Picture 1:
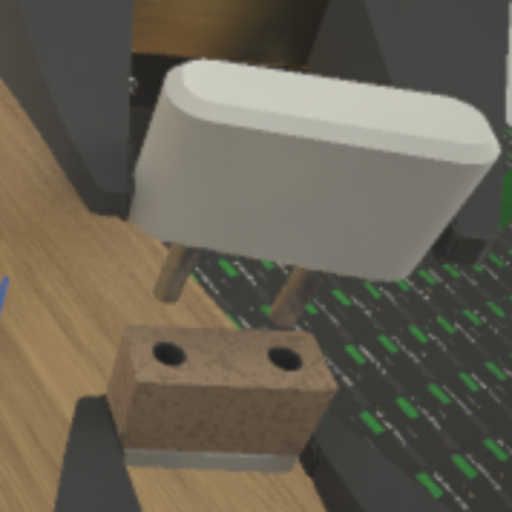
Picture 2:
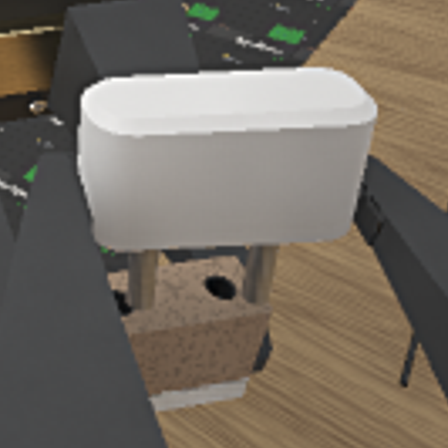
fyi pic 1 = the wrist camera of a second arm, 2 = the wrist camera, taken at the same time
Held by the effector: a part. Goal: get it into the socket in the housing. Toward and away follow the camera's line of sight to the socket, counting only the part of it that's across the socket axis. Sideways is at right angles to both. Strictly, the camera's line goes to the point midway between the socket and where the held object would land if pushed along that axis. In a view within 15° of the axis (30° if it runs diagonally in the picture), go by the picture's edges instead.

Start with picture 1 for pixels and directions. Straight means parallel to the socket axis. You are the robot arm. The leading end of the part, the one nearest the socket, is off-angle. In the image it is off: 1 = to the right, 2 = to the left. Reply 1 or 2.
2
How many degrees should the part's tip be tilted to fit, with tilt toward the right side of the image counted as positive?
5°
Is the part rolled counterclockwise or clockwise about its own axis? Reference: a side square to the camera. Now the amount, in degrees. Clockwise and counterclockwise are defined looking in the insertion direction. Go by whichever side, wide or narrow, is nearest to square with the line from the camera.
Counterclockwise, 21 degrees
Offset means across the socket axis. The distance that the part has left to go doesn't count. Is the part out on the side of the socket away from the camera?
Yes
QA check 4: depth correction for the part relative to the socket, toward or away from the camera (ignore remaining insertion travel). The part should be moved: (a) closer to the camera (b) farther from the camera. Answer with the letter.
a
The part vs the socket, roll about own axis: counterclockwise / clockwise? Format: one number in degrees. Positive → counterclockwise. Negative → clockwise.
-10
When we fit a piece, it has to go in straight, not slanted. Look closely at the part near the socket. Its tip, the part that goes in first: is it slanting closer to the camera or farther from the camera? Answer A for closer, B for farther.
B
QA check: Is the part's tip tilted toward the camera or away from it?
The tip is tilted 3° away from the camera.
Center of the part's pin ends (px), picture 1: (222, 307)
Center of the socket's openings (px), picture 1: (226, 356)
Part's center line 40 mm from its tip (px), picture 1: (327, 107)
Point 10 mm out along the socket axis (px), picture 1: (244, 313)
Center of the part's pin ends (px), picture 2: (197, 300)
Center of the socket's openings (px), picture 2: (170, 295)
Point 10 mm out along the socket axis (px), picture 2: (181, 254)
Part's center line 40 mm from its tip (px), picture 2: (226, 99)
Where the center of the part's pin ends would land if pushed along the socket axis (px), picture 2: (191, 322)
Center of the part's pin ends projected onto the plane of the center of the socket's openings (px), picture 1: (213, 329)
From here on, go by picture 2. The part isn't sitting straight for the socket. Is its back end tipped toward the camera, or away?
Away
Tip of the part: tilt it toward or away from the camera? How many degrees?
Away, 2°
